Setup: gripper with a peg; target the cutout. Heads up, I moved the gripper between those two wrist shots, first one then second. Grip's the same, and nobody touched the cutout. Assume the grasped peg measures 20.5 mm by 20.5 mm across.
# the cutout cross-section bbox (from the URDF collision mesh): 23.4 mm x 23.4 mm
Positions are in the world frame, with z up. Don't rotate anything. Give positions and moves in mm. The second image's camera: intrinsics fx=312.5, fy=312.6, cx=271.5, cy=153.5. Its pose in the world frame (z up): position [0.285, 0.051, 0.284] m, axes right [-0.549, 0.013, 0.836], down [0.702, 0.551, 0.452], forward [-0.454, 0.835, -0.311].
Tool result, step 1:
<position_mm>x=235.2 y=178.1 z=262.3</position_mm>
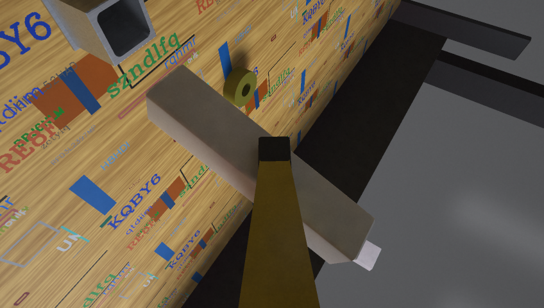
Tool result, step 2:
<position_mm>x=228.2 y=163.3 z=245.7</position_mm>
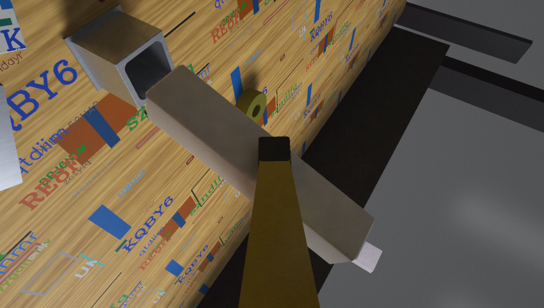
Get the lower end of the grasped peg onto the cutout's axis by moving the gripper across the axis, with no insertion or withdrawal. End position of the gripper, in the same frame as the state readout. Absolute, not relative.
x=213.7 y=177.7 z=245.7
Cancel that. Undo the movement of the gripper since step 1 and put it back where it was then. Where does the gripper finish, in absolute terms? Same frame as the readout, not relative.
x=235.2 y=178.1 z=262.3
